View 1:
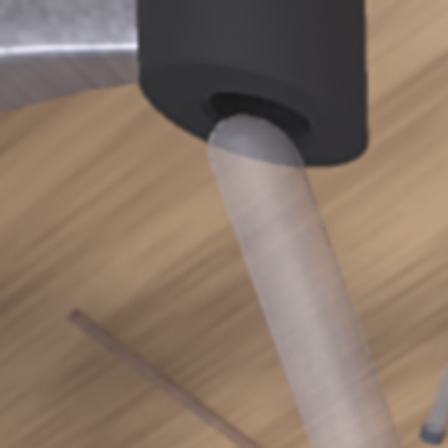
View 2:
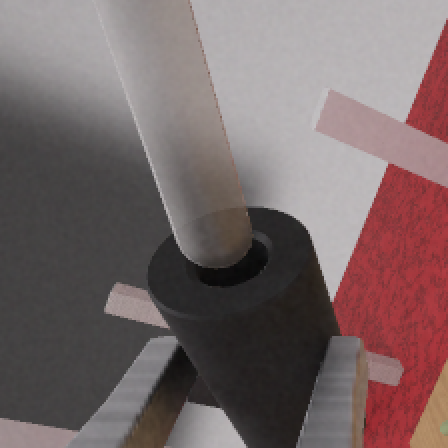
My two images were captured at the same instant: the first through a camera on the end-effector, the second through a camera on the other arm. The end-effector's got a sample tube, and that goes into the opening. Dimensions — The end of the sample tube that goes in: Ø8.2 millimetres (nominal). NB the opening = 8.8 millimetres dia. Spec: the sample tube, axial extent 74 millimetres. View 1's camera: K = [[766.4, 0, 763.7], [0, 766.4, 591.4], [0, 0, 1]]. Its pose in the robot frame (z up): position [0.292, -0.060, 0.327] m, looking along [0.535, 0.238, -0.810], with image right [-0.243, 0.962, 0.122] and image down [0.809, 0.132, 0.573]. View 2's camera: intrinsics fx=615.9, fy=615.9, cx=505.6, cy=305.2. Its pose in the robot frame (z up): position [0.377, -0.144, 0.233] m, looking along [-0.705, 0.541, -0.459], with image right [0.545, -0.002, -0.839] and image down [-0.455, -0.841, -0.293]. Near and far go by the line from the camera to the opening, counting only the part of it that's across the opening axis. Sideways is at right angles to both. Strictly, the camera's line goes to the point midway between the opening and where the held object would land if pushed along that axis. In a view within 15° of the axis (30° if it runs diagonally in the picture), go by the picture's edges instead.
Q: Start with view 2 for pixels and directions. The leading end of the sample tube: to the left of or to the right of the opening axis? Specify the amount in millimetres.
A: left, 0.9 mm

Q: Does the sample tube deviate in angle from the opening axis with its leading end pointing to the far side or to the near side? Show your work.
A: If it were straight, the sample tube would be seen about 50° from end-on
It's seen about 66° from end-on
Its rear end leans 66 - 50 = 16° to the far side, so its leading end points to the near side
Answer: near side

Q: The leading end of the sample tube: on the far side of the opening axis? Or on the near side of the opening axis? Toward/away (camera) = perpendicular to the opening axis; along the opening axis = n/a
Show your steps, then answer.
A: View 2: leading end at (224, 263), opening at (229, 256)
View 1: leading end at (243, 123), opening at (261, 122)
Let g be the gap along the axis, d the offset away from view 2's camera, and s the offset to the right in view 2
s ≈ -0.9 mm
In view 2 it looks -0.6 mm out along the axis: 0.76 g + 0.64 d = -0.6
In view 1 it looks 0.5 mm out along the axis: 0.91 g - 0.33 d + 0.26 s = 0.5
Solving: g = 0.3 mm, d = -1.3 mm
Answer: near side

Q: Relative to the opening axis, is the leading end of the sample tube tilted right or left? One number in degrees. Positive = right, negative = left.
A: -7
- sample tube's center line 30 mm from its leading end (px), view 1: (344, 406)
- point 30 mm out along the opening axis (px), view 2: (114, 7)
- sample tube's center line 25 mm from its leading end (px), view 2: (155, 41)
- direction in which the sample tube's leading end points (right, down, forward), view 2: [0.03, 0.85, 0.52]
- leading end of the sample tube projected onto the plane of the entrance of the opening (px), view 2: (225, 266)
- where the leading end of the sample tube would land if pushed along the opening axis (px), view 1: (243, 119)
